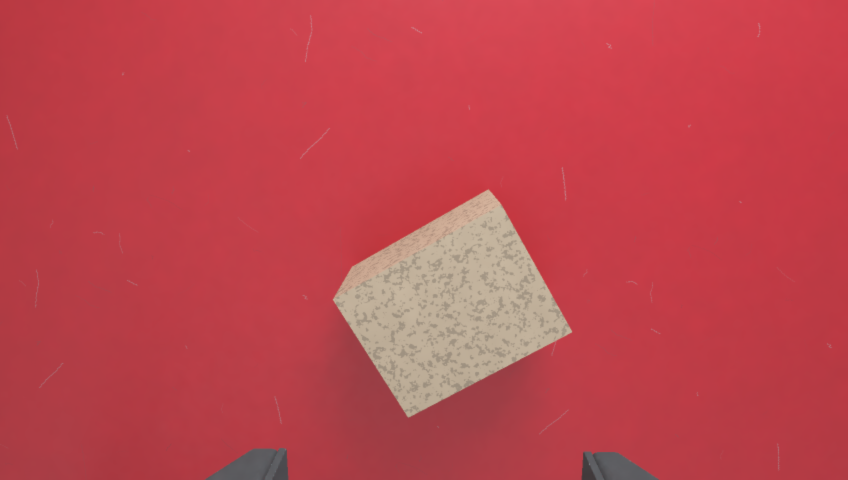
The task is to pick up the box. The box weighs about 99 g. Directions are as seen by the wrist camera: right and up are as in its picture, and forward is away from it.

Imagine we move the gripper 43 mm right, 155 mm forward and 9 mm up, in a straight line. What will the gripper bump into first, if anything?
The box
